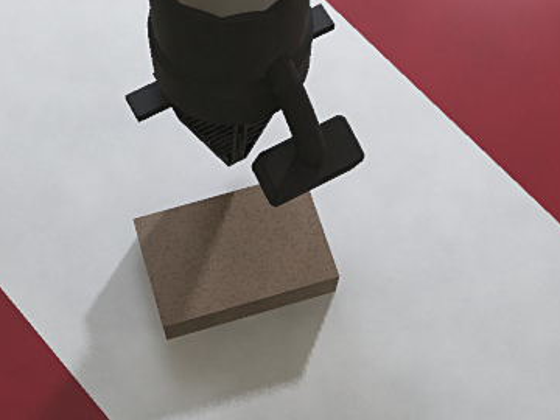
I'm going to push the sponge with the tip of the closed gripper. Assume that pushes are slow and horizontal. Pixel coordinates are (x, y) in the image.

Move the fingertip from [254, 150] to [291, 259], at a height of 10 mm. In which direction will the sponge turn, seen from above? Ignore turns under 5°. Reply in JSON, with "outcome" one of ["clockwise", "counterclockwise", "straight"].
{"outcome": "clockwise"}
